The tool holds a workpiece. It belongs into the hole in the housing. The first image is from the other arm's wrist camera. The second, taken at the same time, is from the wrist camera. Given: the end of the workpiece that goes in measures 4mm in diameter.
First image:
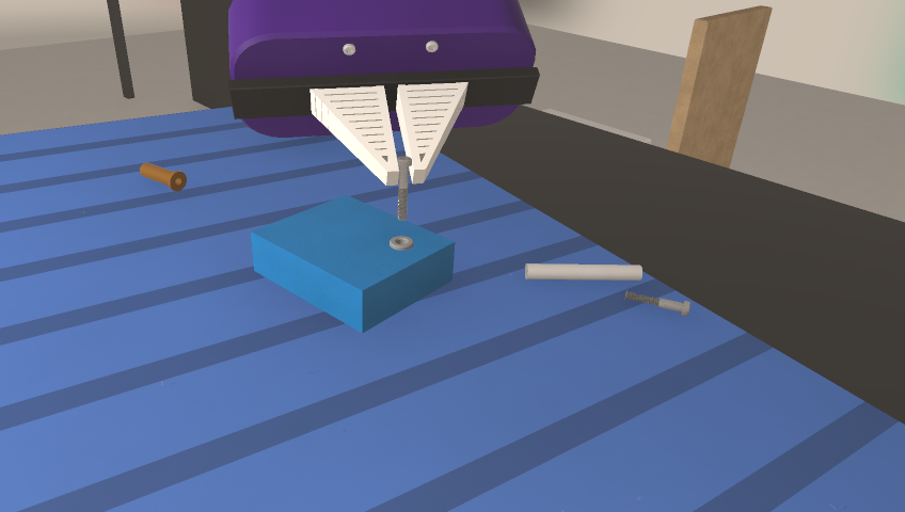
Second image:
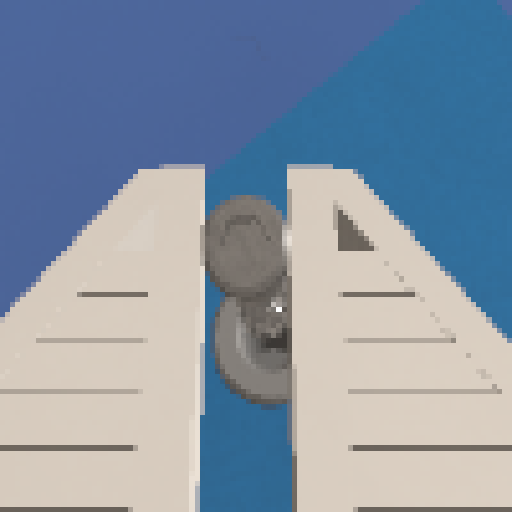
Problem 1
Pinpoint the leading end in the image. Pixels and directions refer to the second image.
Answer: (265, 312)
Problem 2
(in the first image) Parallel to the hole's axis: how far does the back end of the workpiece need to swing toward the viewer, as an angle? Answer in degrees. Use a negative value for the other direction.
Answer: 4.0
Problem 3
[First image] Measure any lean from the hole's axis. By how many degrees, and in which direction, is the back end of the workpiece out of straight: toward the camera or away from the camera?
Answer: 4.0°, away from the camera
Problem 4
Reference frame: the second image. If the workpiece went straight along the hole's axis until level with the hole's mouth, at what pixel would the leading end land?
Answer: (268, 342)
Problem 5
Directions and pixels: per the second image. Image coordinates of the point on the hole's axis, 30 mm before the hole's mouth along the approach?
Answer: (256, 232)
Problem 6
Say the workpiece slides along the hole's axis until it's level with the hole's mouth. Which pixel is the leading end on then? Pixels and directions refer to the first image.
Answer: (401, 240)
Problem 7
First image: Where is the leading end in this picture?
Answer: (401, 218)
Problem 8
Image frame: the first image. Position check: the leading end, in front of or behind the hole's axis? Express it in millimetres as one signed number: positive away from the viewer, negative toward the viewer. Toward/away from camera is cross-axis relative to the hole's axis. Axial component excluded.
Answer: 0.6
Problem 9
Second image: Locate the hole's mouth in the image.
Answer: (268, 335)
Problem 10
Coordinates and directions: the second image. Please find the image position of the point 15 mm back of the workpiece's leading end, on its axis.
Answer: (254, 275)
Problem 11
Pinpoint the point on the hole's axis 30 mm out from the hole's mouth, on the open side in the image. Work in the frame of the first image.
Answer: (403, 174)
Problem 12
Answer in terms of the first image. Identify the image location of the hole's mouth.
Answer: (401, 241)
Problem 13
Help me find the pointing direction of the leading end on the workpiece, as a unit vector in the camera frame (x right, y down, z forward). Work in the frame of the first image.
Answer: [-0.06, 0.91, 0.42]
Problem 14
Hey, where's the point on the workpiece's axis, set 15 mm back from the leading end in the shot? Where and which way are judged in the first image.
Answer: (403, 184)
